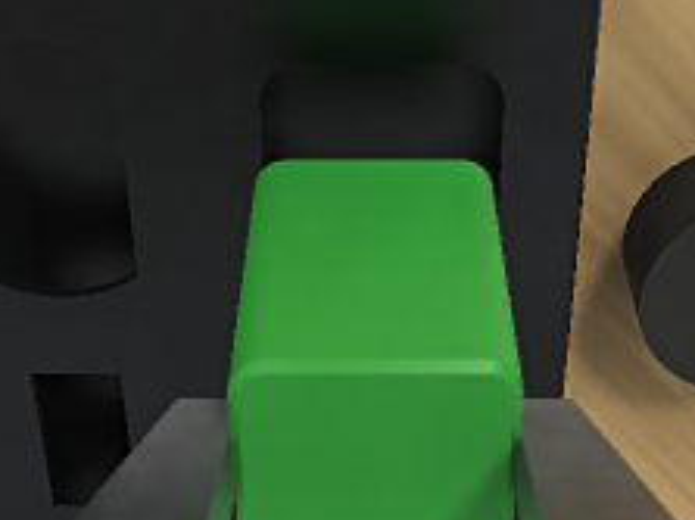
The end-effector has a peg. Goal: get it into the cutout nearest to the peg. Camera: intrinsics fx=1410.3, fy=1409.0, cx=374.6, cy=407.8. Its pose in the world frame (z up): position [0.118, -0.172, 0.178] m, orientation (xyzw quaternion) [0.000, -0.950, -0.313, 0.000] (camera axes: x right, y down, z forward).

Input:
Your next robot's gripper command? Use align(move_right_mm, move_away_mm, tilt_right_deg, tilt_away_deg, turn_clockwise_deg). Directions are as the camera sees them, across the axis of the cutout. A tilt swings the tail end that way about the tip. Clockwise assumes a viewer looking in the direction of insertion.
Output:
align(1.1, -1.0, 0, 0, 0)
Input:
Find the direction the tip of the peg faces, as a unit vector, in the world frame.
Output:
[0.00, 0.00, -1.00]
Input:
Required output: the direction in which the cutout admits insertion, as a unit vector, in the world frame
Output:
[0.00, 0.00, -1.00]
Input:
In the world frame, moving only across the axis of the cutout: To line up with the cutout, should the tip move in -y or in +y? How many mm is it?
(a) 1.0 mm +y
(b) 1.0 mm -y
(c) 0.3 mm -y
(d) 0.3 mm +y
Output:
b
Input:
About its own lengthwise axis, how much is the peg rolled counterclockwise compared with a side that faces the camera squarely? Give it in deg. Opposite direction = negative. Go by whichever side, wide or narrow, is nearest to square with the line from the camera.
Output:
-0.4
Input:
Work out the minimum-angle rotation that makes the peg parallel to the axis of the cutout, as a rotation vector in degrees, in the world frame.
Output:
[0, 0, 0]
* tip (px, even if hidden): [373, 260]
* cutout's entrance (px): [381, 176]
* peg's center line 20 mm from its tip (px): [374, 346]
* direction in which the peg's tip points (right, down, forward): [0.00, -0.59, 0.80]
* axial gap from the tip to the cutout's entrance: 21.7 mm
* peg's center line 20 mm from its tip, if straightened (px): [373, 346]
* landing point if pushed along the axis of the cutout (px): [373, 183]
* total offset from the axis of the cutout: 1.5 mm
